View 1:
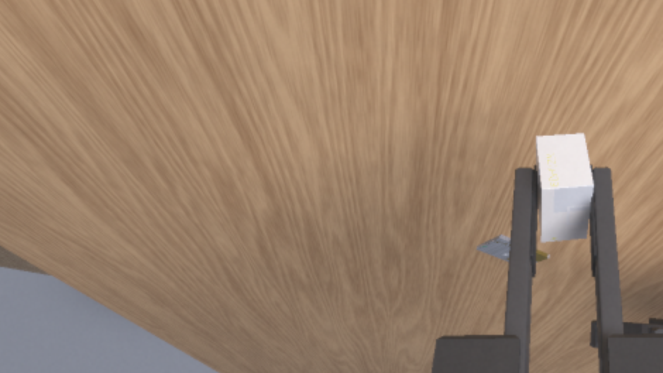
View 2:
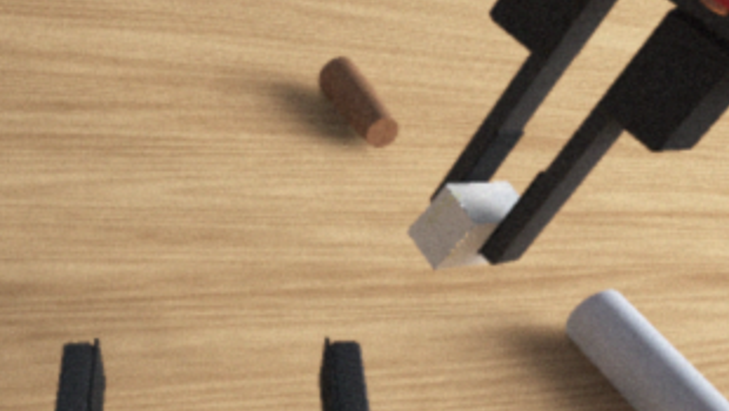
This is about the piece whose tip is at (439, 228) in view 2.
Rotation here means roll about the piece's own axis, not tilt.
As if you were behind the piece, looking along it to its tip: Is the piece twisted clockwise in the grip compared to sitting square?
no

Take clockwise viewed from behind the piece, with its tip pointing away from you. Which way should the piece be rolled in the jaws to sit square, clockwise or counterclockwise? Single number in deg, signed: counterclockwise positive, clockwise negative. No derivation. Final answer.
-6

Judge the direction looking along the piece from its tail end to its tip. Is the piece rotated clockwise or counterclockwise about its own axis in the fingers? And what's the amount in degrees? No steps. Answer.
6 deg counterclockwise
